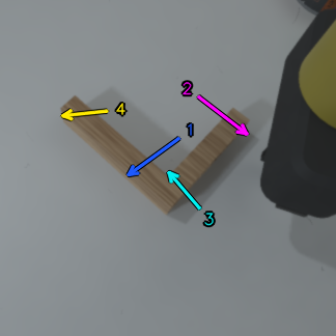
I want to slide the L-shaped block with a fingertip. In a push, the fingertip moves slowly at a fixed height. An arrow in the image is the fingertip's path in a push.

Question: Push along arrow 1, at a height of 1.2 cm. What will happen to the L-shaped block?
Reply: It slides along with almost no turn.
